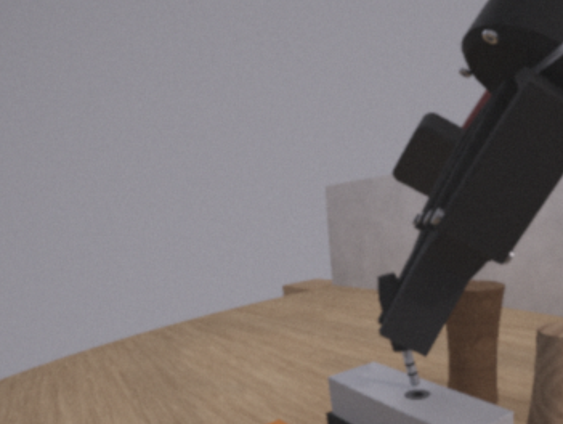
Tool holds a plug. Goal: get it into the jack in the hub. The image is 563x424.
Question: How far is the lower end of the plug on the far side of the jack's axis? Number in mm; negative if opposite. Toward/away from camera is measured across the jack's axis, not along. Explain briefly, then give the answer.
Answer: Tip at (415, 385), jack at (417, 394)
Gap along the axis ≈ 1.4 mm
Pushed straight in, it lands at (415, 388)
Its miss has a component of 5.8 px farther from the camera
Scale that way ≈ 1.18 px/mm
Offset = 5.8 / 1.18 = 4.9 mm
Answer: 4.9

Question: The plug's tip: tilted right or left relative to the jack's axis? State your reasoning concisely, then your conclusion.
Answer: Tip at (415, 385)
30 mm back along its center line: (393, 301)
If it were straight, that would be at (411, 298)
The difference has a component of 18.6 px left
At about 3.12 px/mm, that's 18.6 / 3.12 = 6.0 mm
Its tail end leans asin(6.0 / 30) = 12° that way, so its tip points right
Answer: right

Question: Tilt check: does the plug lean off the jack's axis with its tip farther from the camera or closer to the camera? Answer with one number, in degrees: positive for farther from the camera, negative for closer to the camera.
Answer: 0

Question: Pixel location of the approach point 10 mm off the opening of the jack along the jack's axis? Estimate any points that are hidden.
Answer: (415, 366)

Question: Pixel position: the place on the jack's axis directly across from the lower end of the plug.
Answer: (417, 390)
